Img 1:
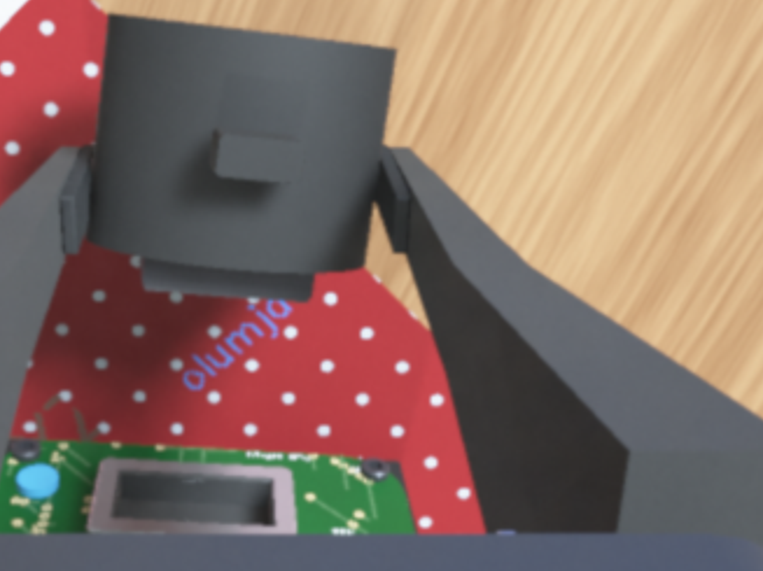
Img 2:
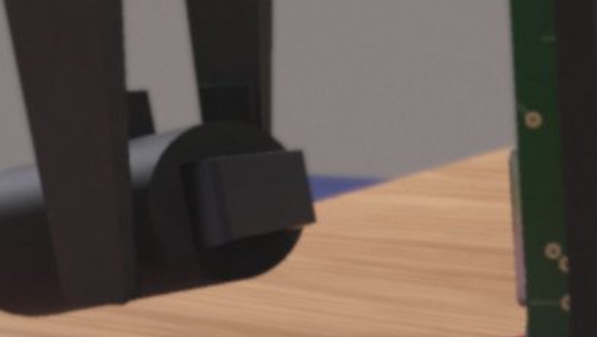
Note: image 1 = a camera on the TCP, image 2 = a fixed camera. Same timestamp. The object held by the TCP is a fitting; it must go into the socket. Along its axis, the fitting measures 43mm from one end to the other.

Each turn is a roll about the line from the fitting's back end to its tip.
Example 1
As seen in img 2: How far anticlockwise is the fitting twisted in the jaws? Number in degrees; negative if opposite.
-8
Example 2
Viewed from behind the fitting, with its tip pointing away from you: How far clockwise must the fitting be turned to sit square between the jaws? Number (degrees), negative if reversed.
8
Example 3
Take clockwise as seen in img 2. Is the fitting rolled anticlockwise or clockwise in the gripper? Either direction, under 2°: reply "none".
clockwise
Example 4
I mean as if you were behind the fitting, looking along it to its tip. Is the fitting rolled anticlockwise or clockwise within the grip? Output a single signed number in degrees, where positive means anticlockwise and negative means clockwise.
8
